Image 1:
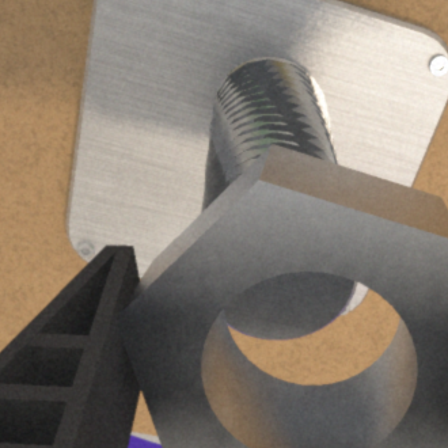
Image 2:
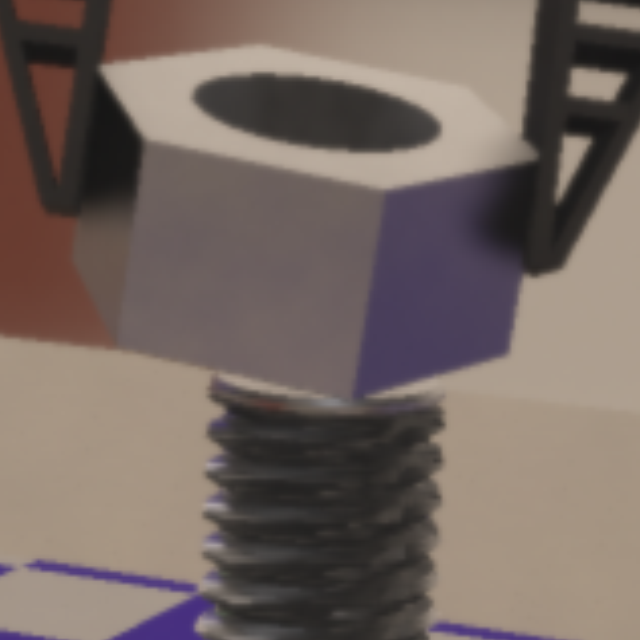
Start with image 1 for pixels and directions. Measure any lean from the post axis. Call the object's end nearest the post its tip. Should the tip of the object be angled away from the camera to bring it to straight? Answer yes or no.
no
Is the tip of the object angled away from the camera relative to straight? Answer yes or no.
yes
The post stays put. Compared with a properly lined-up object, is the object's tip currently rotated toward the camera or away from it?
The tip is rotated 13° away from the camera.
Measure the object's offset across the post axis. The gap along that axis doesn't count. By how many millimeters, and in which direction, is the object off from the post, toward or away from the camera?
1.0 mm away from the camera
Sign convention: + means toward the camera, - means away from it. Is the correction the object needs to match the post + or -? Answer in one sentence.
The correction is +.
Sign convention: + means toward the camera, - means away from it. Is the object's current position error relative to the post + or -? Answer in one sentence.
The error is -.
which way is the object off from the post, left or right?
right
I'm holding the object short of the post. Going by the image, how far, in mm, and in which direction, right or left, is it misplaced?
4.3 mm, right
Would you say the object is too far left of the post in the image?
No
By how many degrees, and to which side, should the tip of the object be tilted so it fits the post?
4° to the left
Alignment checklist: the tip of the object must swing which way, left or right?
left
